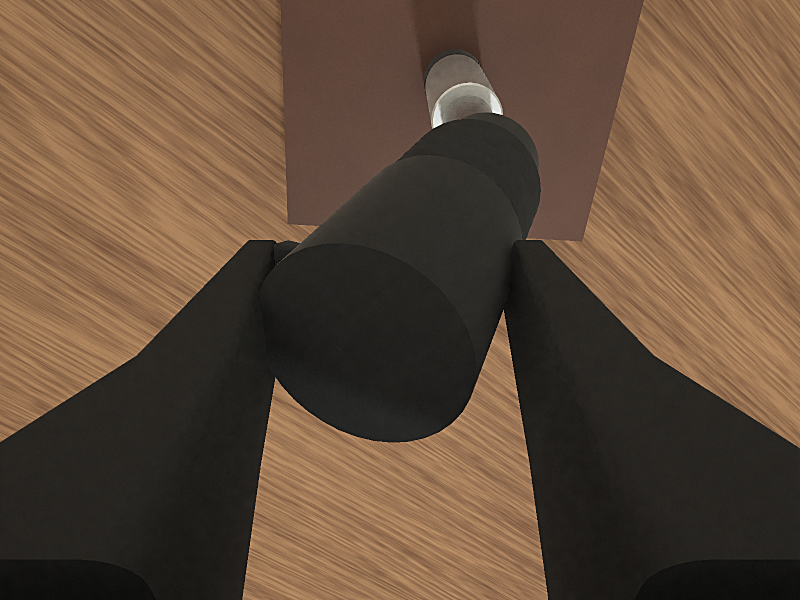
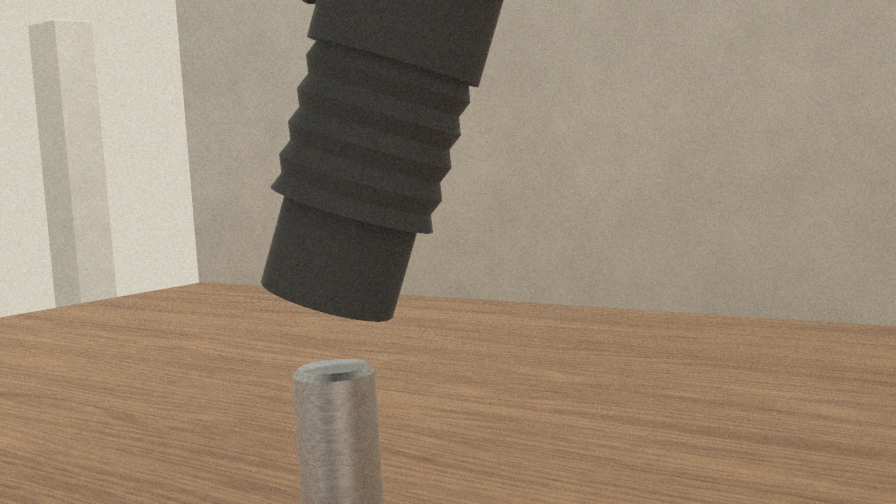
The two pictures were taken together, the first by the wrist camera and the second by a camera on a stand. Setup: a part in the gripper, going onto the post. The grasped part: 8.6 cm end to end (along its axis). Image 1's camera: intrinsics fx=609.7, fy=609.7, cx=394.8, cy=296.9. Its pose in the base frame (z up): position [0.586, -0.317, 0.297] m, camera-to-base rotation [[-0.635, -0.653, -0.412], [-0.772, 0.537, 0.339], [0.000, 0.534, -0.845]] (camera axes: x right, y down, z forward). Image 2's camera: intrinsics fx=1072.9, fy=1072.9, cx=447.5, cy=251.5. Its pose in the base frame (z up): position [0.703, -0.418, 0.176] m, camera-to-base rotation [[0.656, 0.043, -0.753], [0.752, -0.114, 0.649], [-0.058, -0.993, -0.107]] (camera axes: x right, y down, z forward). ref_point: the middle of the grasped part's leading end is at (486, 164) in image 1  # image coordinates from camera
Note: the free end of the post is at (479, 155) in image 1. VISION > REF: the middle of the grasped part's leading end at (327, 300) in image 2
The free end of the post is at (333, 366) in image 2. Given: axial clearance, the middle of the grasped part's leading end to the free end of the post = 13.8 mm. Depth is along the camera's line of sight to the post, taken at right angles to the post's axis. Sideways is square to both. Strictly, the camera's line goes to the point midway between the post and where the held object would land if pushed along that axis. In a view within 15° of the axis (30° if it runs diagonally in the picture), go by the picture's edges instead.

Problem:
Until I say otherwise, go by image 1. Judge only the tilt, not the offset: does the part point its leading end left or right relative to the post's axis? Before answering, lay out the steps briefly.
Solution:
Leading end at (486, 164)
50 mm back along its center line: (431, 245)
If it were straight, that would be at (520, 257)
The difference has a component of 79.0 px left
At about 5.3 px/mm, that's 79.0 / 5.3 = 14.9 mm
Its rear end leans asin(14.9 / 50) = 17° that way, so its leading end points right
Answer: right
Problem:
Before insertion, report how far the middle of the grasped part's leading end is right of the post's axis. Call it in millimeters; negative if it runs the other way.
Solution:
+0.9
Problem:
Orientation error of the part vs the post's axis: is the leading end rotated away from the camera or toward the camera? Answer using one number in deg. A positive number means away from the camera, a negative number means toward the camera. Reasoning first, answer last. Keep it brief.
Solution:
Leading end at (486, 164)
50 mm back along its center line: (431, 245)
If it were straight, that would be at (520, 257)
The difference has a component of 33.9 px toward the camera
At about 4.61 px/mm, that's 33.9 / 4.61 = 7.4 mm
Its rear end leans asin(7.4 / 50) = 9° that way, so its leading end points away from the camera
Answer: +9
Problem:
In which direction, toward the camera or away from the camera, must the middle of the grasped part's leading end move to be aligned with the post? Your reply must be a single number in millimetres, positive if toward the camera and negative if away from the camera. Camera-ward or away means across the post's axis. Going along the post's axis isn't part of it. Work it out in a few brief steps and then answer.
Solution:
Image 1: leading end at (486, 164), post at (479, 155)
Image 2: leading end at (327, 300), post at (333, 366)
Let g be the gap along the axis, d the offset away from image 1's camera, and s the offset to the right in image 1
s ≈ 0.9 mm
In image 1 it looks 2.8 mm out along the axis: 0.35 g + 0.94 d - 0.01 s = 2.8
In image 2 it looks 13.0 mm out along the axis: 0.98 g + 0.19 d - 0.06 s = 13.0
Solving: g = 13.7 mm, d = -2.1 mm
Answer: -2.1
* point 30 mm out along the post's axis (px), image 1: (494, 198)
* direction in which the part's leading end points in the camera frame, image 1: [0.33, -0.49, 0.81]
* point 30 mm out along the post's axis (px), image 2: (322, 216)
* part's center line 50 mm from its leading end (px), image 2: (396, 51)
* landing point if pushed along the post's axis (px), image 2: (332, 368)
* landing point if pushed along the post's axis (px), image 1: (480, 147)
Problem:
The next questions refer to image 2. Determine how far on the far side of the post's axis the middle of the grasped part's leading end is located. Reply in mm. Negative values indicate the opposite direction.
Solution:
-2.4
